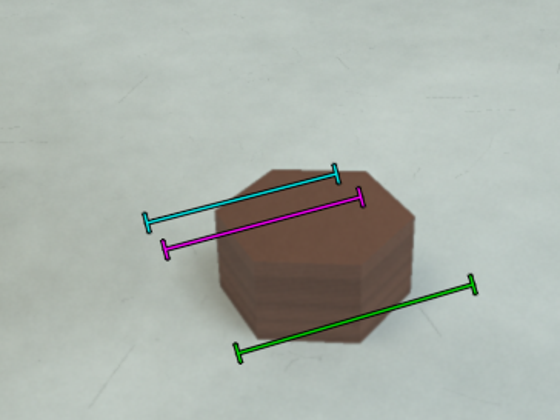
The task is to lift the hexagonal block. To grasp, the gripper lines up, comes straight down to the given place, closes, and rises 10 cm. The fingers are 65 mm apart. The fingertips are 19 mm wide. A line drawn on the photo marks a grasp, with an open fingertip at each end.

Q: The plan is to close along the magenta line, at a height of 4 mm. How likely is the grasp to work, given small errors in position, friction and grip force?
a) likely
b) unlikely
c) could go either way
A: b
